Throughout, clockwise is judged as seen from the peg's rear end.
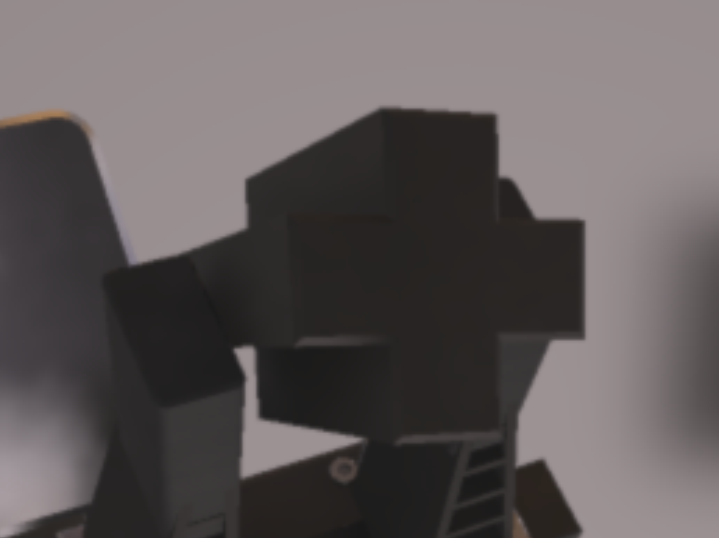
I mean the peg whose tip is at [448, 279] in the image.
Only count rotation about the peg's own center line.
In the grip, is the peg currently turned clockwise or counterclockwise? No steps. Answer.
counterclockwise

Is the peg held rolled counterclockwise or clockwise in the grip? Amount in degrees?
counterclockwise, 13 deg
